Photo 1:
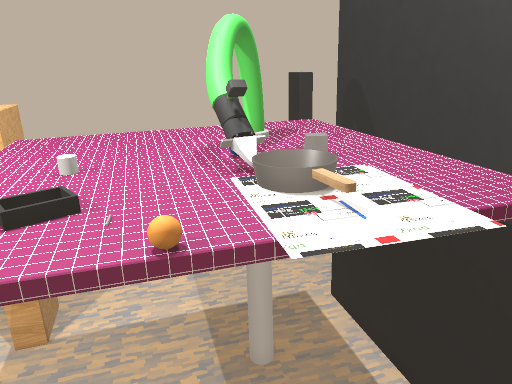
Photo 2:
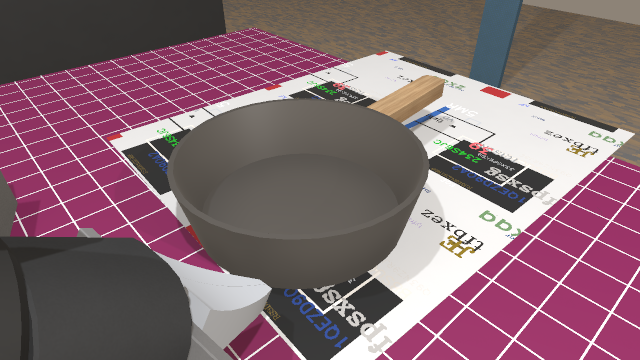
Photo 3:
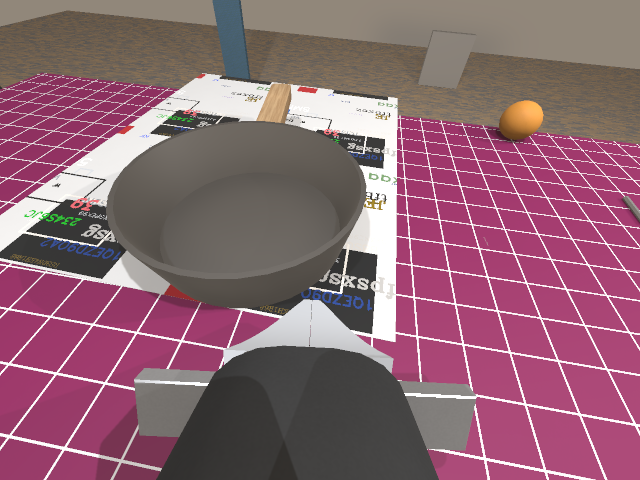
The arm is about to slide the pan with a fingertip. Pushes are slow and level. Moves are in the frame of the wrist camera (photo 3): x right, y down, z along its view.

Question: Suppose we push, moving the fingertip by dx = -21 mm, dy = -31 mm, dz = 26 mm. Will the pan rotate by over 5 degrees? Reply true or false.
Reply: false

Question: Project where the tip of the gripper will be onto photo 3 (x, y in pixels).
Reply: (279, 250)

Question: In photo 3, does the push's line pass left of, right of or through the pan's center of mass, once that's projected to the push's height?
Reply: Through it

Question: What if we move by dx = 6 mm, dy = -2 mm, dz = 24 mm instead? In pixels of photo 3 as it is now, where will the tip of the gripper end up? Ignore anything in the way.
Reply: (322, 296)

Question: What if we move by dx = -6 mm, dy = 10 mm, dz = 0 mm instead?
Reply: (299, 326)

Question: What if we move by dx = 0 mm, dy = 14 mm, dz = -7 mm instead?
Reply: (311, 338)

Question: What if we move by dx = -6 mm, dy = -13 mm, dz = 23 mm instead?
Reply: (303, 278)

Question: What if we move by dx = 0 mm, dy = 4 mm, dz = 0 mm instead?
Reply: (311, 316)
